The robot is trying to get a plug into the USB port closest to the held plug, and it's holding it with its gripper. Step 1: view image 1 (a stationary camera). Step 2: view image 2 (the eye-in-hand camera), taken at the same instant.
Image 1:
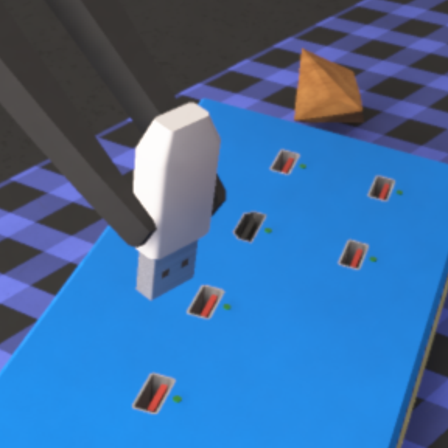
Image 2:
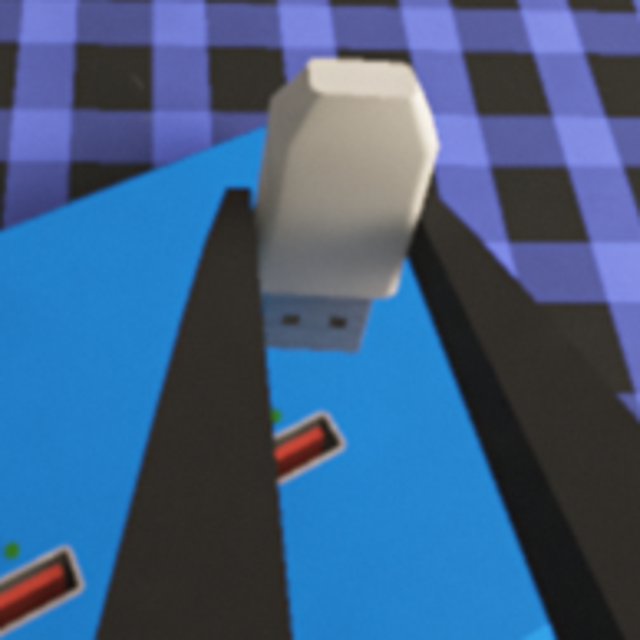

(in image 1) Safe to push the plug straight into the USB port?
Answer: No. Tilt the plug's tail end 6° away from the camera, pivoting on its tip. Roll it 27° counterclockwise, as seen from its tail end. Then guide it straight in.
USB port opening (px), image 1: (154, 393)
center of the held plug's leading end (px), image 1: (165, 283)
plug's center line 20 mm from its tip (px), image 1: (173, 205)
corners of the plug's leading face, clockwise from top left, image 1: (135, 289), (178, 266), (194, 278), (151, 301)
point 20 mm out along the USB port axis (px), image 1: (161, 319)
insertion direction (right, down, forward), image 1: [-0.19, 0.75, 0.64]
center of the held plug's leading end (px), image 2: (306, 334)
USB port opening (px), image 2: (294, 450)
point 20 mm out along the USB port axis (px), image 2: (302, 373)
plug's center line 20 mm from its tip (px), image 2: (331, 220)
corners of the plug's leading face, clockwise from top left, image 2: (254, 315), (354, 320), (359, 354), (255, 348)
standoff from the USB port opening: 29 mm
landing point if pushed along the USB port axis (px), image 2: (294, 450)
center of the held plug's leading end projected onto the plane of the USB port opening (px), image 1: (154, 393)
